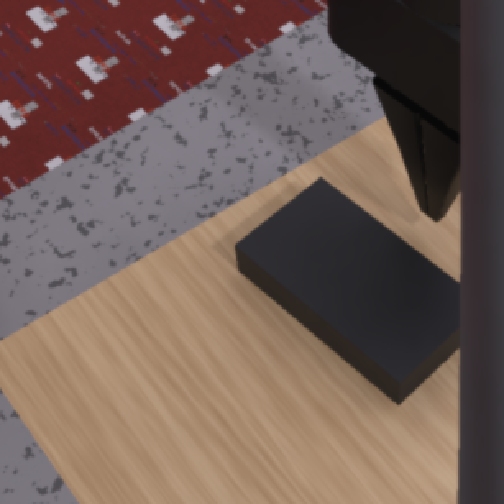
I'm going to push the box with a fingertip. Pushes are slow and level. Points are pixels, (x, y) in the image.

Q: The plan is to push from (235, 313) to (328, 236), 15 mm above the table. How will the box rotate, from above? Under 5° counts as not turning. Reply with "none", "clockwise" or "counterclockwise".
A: clockwise
